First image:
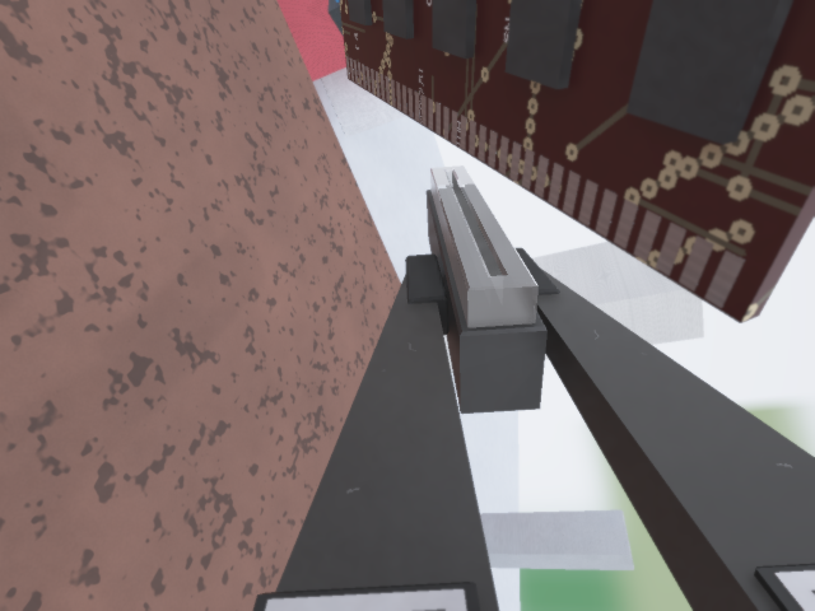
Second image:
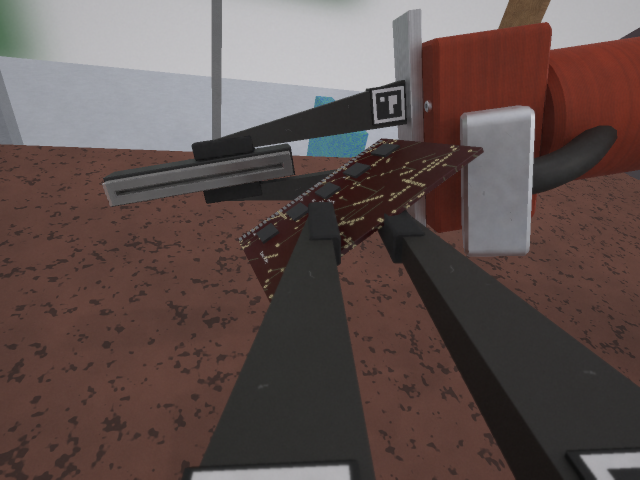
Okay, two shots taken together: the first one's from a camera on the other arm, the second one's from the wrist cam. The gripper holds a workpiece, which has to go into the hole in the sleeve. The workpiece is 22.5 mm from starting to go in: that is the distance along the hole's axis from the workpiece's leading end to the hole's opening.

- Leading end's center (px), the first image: (453, 141)
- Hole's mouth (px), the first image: (465, 205)
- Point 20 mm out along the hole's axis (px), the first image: (465, 113)
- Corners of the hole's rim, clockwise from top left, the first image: (445, 170), (452, 170), (502, 270), (489, 271)
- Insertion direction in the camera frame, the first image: [0.07, 0.88, 0.47]
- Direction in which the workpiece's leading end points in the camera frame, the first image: [0.05, 0.78, 0.62]
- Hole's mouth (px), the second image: (201, 179)
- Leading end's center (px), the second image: (312, 188)
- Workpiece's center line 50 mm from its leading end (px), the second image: (367, 216)
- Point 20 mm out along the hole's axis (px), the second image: (196, 189)
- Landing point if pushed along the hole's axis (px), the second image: (304, 178)
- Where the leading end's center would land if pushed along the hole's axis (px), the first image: (456, 304)

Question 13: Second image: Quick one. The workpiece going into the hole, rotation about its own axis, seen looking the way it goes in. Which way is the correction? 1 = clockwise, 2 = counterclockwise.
1

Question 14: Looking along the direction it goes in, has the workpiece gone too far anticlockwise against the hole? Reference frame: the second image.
Yes

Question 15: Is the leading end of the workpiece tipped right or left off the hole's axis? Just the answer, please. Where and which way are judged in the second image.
Left

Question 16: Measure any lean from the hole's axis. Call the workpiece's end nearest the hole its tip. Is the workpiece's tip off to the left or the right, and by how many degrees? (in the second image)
The left, 10°

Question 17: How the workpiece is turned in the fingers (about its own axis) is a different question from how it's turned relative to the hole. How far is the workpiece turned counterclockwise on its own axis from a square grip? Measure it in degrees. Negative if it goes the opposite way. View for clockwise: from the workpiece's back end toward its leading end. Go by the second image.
29

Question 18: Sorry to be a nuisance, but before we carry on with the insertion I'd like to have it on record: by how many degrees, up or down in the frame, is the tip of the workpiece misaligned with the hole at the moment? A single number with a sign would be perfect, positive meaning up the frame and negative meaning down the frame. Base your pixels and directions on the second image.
-3°

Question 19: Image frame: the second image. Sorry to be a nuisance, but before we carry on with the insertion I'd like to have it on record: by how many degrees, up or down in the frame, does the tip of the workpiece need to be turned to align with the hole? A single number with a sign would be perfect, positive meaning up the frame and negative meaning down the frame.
+3°
